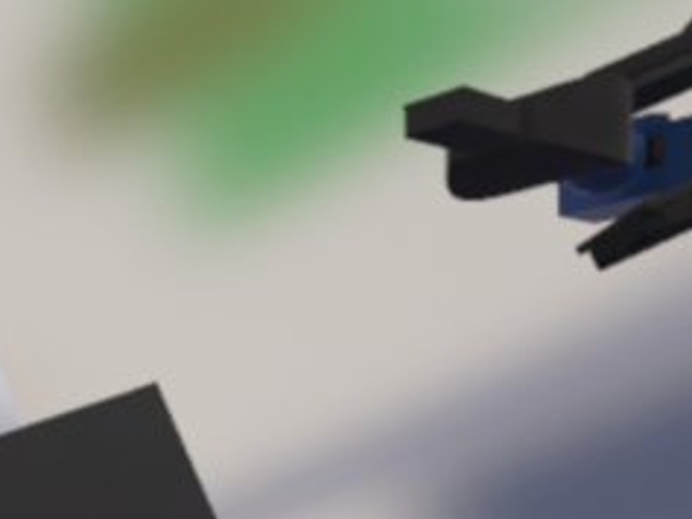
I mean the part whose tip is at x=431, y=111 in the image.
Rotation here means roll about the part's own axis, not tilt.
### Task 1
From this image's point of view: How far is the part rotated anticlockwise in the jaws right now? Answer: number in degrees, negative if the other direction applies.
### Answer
-21
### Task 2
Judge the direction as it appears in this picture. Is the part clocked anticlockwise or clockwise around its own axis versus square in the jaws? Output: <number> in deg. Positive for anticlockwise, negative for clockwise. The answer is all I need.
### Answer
-21
